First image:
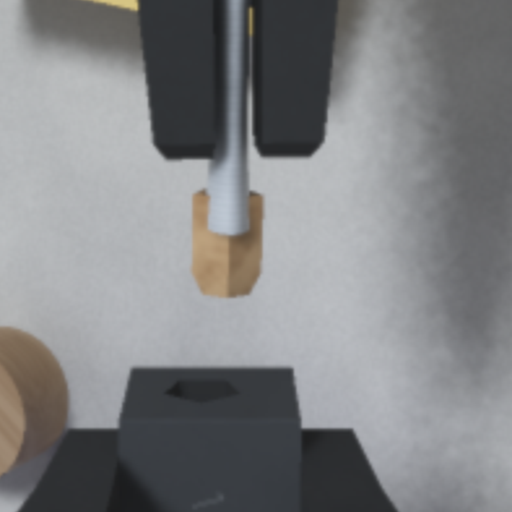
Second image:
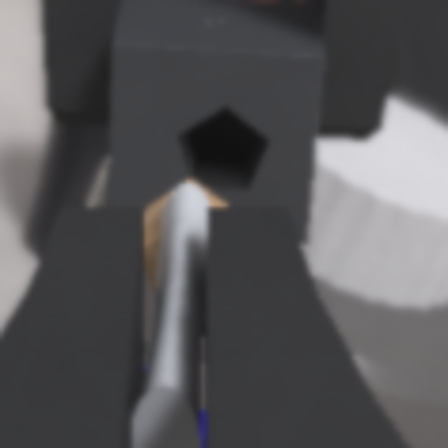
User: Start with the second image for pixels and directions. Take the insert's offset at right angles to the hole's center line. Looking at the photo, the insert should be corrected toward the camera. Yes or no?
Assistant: Yes
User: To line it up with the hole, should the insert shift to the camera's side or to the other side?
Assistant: the camera's side
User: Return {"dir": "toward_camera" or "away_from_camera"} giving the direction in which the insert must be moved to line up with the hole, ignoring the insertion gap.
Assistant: {"dir": "toward_camera"}
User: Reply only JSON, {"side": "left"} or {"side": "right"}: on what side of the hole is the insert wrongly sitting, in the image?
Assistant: {"side": "left"}
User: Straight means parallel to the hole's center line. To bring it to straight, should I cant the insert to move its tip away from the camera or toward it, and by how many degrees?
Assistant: Tip away from the camera, 2°
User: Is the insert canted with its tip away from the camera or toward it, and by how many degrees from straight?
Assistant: Tip toward the camera, 2°
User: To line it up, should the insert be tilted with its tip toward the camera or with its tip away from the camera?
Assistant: Tilt it 2° with its tip away from the camera.
